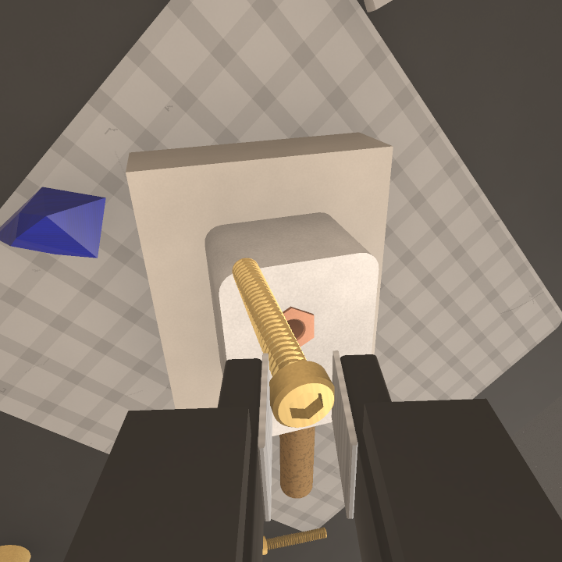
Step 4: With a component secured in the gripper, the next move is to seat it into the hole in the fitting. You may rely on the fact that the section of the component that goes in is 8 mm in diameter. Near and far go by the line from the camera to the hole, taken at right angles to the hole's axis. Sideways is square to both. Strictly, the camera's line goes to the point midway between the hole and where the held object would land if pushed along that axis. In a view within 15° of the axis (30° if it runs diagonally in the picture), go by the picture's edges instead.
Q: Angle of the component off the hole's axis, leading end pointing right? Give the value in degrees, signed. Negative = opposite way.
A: 0
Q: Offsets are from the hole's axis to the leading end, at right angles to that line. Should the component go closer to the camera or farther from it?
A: Farther
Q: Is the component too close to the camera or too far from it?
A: Too close
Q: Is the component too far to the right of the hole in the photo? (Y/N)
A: N
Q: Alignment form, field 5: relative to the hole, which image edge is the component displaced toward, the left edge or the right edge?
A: Left edge
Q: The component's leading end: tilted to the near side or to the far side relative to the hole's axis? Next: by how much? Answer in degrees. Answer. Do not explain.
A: 1 deg to the near side
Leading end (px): x=245, y=269
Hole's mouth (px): x=292, y=330
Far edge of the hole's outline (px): x=296, y=339
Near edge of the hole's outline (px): x=287, y=321
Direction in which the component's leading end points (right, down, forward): [-0.27, -0.48, 0.84]
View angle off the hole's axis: 39 deg
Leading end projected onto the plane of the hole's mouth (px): x=238, y=254
